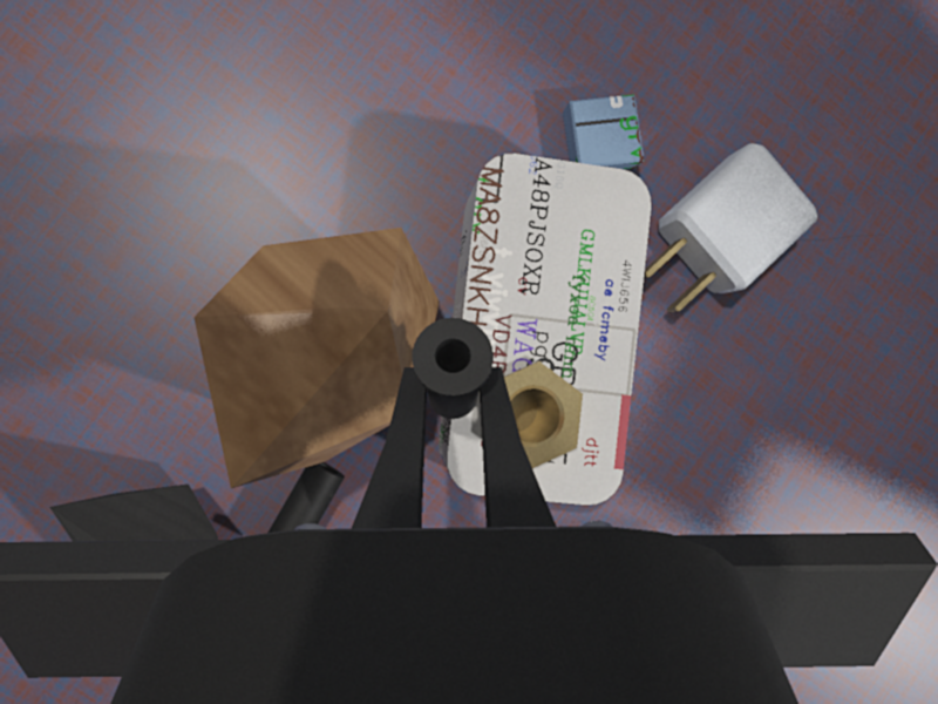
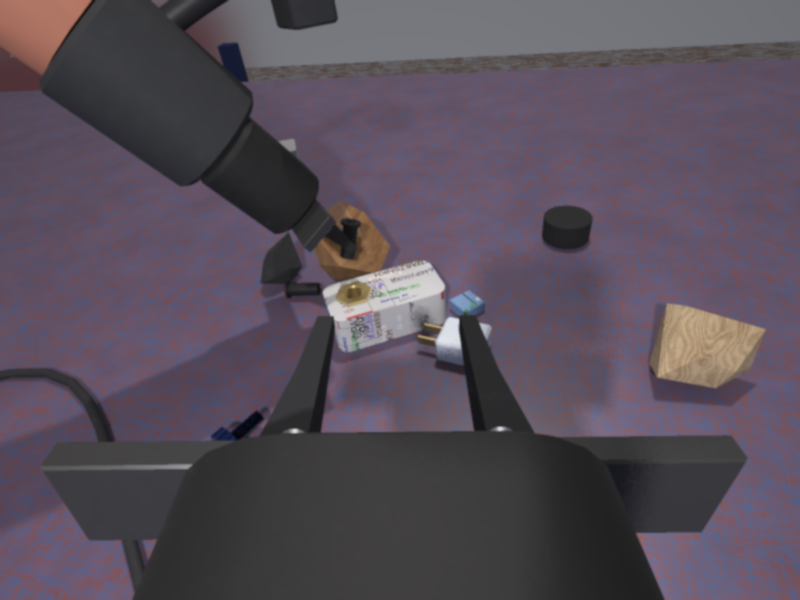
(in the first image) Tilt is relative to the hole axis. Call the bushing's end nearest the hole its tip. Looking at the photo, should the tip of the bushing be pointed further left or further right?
It should be pointed further left.
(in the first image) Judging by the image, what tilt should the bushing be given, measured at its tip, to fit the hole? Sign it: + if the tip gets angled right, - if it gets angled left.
-5°
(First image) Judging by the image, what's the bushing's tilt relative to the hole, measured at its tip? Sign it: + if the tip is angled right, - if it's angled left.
5°
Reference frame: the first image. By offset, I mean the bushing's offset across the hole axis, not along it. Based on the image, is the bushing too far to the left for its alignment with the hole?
Yes
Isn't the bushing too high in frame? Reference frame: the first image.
Yes
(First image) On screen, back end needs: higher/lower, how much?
Lower, 18°
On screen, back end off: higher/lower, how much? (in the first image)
Higher, 18°
